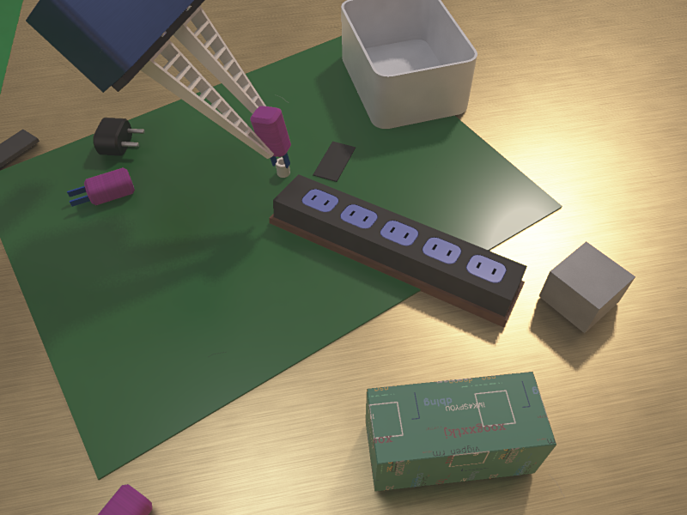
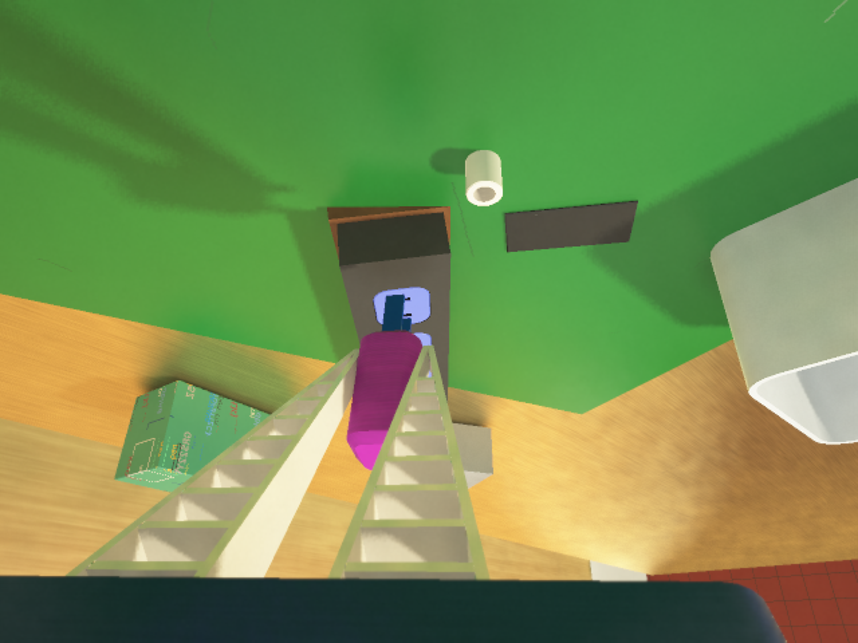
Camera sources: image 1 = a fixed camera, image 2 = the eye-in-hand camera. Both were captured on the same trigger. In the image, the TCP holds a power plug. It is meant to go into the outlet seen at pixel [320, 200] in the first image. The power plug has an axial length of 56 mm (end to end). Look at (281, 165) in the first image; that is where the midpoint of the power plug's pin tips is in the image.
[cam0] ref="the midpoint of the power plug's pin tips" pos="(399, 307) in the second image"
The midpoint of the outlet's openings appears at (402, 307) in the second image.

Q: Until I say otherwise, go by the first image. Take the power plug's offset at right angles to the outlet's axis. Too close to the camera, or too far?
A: Too far.
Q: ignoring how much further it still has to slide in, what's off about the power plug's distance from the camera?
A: it's too far
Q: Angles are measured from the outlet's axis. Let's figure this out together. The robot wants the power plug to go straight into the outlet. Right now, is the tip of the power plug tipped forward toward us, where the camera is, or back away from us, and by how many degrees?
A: Back away from us, 4 degrees.
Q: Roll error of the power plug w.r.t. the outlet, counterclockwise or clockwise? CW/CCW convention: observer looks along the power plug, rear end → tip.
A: counterclockwise
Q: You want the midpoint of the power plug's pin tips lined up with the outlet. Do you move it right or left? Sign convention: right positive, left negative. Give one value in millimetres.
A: 33.0
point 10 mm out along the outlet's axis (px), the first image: (320, 191)
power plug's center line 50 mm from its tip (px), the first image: (266, 118)
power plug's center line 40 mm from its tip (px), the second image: (388, 408)
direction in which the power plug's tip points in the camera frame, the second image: [0.05, -0.79, 0.61]
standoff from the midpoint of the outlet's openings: 22.9 mm
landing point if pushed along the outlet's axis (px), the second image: (392, 254)
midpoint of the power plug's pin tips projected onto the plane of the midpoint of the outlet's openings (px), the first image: (282, 185)
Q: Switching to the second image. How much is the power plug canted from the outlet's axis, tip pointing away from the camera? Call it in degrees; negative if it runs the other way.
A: 8
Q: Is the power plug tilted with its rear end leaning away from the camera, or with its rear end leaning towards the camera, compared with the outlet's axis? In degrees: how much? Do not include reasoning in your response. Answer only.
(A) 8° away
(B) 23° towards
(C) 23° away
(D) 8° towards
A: D
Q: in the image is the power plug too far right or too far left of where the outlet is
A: too far left
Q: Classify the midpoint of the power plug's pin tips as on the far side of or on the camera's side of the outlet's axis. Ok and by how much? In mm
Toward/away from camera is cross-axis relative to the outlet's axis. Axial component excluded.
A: camera's side, 38.0 mm
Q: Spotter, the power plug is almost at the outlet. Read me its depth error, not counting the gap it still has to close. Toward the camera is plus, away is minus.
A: +38.0 mm
